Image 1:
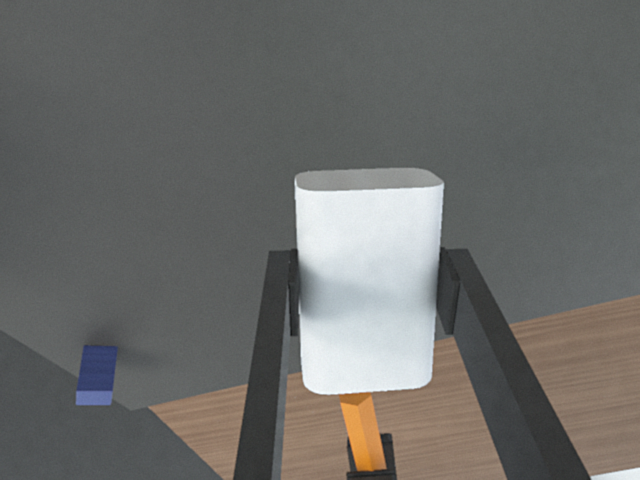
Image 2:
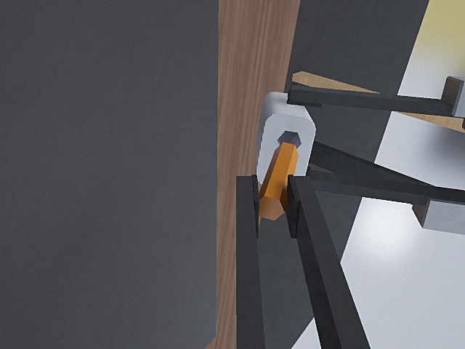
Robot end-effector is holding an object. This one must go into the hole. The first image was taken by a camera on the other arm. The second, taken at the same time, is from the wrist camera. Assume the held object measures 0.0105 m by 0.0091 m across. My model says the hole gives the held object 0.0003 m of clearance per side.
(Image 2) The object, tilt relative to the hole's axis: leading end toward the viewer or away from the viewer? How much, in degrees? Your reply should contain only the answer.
toward, 6.0°
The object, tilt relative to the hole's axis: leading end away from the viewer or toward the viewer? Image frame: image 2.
toward
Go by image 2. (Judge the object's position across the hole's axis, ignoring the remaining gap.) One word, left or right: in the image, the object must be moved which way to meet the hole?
right
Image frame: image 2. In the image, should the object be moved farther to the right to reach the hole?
Yes
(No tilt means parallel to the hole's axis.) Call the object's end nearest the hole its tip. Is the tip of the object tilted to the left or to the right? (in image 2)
The tip is tilted to the right.
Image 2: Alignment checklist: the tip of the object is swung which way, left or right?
right
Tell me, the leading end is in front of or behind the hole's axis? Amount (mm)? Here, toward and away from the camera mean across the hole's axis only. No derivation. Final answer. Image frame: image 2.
behind, 2 mm
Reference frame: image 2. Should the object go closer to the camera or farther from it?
Closer
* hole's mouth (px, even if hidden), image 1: (345, 370)
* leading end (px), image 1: (354, 392)
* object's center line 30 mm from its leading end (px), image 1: (369, 457)
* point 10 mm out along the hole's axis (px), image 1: (345, 400)
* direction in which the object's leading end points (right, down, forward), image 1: [-0.19, -0.84, -0.50]
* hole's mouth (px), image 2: (289, 141)
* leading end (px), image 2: (286, 152)
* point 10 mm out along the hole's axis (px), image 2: (291, 148)
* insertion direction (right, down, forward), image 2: [0.06, -0.37, 0.93]
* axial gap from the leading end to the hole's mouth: 8 mm
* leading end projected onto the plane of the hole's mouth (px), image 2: (285, 146)
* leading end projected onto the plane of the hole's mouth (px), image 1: (354, 367)
